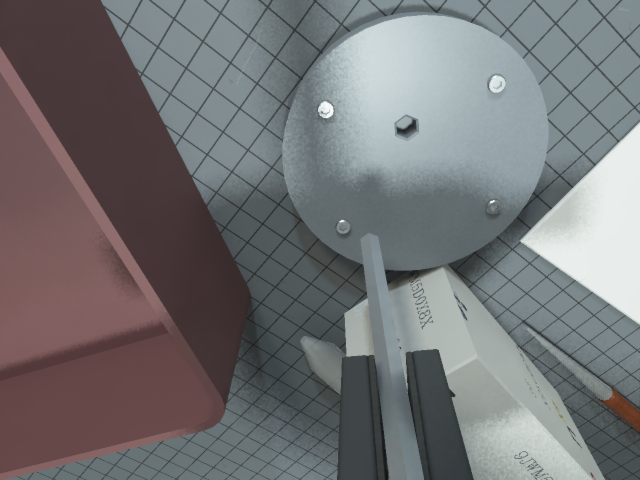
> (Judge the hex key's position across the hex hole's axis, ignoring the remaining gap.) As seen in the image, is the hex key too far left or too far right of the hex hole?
Too far left
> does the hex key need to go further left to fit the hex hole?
no
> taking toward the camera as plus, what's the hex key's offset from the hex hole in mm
-22 mm
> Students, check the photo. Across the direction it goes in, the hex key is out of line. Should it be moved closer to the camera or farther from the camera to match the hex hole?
Closer
